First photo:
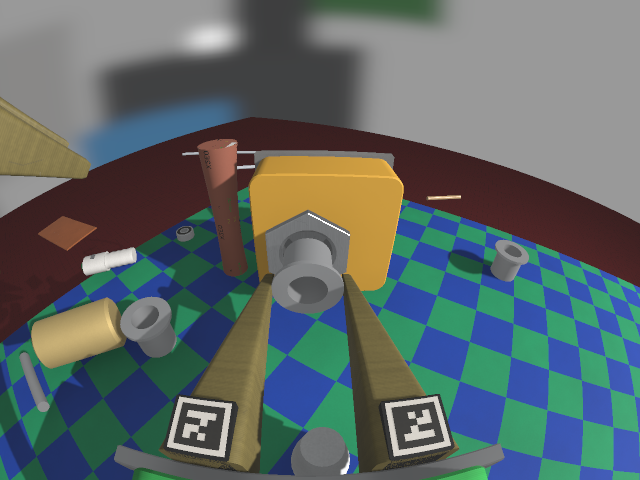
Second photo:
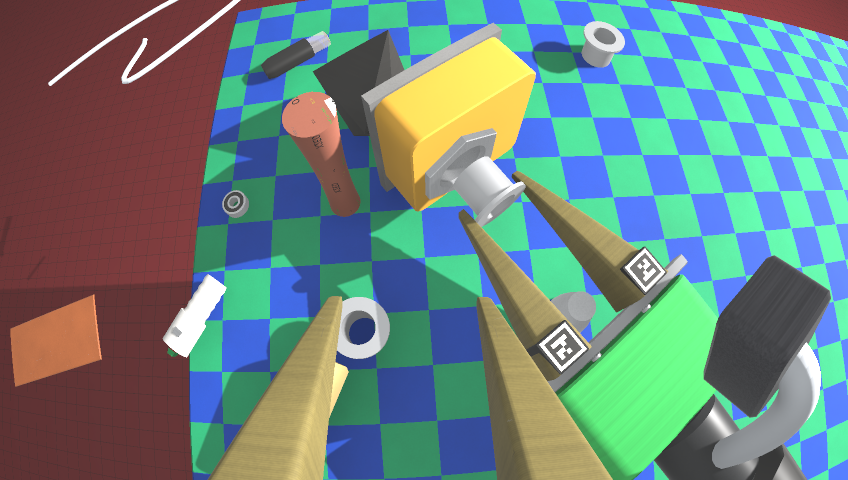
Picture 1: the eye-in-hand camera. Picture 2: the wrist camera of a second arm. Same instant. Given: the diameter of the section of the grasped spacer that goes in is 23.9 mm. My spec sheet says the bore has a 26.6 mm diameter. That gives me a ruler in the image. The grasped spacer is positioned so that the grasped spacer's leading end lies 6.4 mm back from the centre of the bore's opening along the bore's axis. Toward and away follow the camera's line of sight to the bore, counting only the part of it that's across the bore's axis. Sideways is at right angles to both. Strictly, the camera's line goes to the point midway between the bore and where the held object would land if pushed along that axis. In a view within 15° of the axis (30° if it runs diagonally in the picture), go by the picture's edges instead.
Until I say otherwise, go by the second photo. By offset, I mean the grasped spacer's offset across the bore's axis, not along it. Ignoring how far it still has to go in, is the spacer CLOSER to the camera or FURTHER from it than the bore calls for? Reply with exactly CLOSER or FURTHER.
CLOSER
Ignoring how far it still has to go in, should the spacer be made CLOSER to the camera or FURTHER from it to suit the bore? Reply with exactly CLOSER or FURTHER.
FURTHER
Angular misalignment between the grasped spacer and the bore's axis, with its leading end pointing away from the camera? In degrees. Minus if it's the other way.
-2
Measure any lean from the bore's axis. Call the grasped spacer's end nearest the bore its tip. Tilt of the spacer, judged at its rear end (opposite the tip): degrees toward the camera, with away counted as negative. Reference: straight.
-2°
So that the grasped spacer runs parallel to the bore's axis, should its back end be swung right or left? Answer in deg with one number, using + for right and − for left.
1
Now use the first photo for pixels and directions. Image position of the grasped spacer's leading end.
(307, 257)
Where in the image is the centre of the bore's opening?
(307, 254)
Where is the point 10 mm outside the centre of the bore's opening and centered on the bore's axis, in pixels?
(307, 266)
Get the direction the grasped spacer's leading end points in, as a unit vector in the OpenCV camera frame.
[-0.03, -0.59, 0.81]
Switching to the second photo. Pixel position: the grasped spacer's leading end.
(471, 172)
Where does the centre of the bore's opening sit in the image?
(463, 166)
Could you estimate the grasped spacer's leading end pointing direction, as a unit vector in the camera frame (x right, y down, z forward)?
[-0.61, -0.76, 0.22]
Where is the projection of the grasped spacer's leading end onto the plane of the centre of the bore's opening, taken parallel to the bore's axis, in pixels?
(463, 163)
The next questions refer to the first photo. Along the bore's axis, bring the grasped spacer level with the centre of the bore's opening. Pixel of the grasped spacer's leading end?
(307, 249)
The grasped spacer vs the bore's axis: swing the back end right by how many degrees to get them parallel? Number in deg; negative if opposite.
0
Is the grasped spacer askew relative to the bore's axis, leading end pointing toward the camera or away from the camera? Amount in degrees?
toward, 2 degrees
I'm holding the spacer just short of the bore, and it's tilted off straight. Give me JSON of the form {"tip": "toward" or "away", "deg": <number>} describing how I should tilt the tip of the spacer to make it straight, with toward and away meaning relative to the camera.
{"tip": "away", "deg": 2}
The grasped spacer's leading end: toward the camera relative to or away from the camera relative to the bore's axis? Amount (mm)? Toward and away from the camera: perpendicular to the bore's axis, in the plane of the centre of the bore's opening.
toward, 3 mm
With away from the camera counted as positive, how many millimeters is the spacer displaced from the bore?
-3 mm
